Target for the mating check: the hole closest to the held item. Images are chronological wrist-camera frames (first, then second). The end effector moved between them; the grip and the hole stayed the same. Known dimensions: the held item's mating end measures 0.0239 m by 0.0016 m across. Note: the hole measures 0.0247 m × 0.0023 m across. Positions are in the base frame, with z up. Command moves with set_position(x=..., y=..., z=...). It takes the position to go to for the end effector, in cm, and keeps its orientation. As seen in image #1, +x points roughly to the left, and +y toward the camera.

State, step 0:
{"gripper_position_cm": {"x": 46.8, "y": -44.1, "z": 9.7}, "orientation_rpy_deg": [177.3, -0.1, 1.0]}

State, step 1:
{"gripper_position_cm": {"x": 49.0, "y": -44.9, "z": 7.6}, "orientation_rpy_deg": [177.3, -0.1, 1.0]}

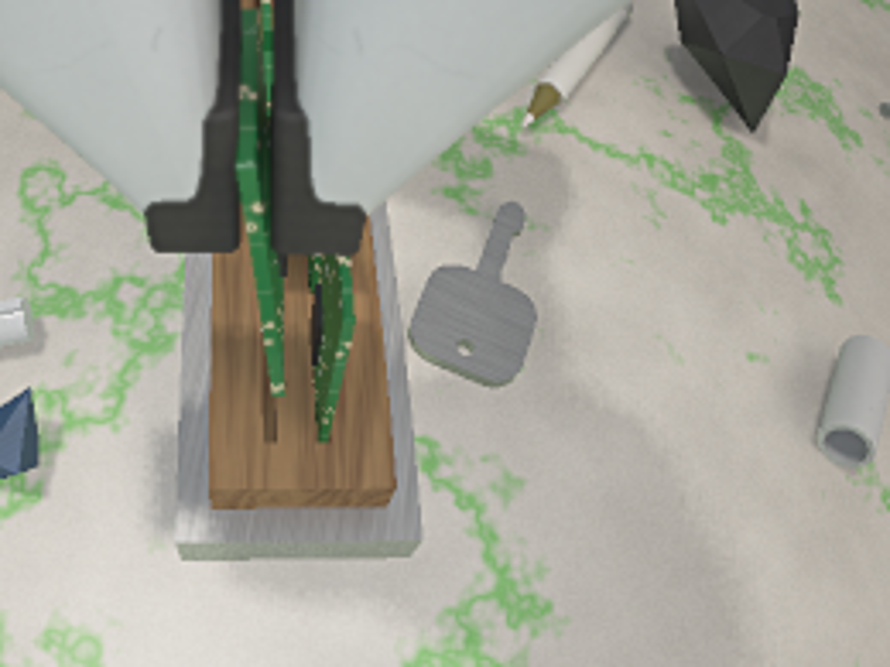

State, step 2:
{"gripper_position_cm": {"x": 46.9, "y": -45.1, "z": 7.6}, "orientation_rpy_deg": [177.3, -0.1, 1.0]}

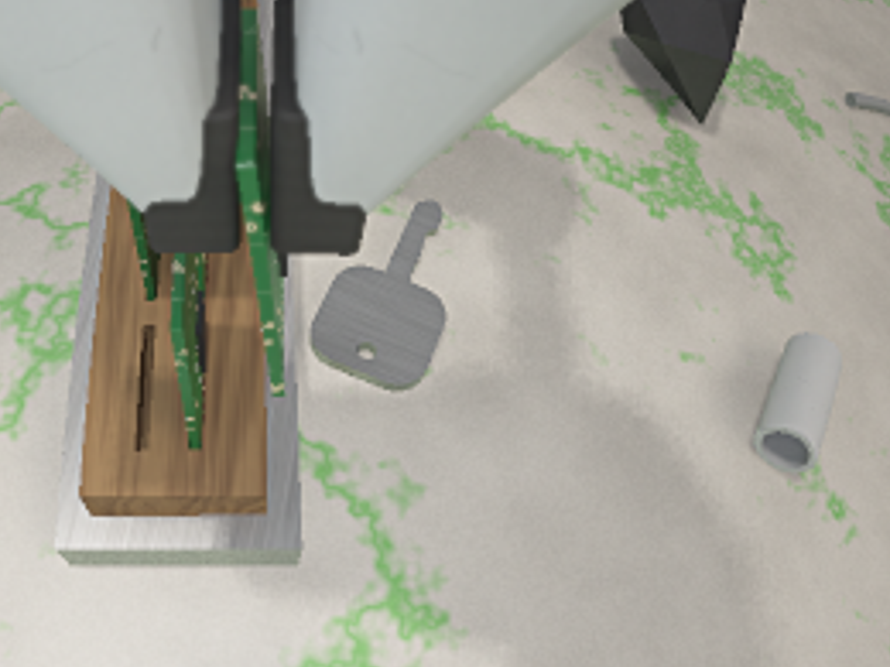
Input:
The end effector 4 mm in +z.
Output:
set_position(x=46.9, y=-45.1, z=8.0)
